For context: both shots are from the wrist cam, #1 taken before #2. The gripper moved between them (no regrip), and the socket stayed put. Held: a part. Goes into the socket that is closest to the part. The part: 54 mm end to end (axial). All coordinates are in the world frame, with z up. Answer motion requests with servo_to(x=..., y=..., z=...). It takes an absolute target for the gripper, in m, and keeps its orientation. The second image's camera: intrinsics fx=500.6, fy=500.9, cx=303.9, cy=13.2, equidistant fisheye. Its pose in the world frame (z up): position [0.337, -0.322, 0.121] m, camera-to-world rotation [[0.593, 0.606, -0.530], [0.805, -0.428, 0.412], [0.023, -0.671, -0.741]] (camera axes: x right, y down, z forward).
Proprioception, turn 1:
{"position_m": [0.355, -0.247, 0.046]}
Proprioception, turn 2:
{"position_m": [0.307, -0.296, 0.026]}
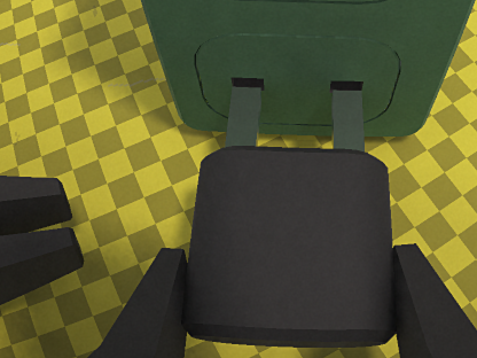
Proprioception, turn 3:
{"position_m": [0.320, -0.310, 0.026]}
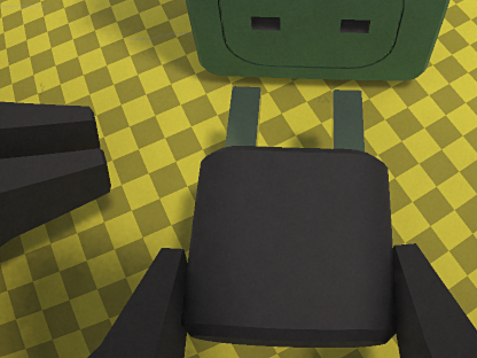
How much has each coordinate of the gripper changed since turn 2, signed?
[0.013, -0.014, 0.000]
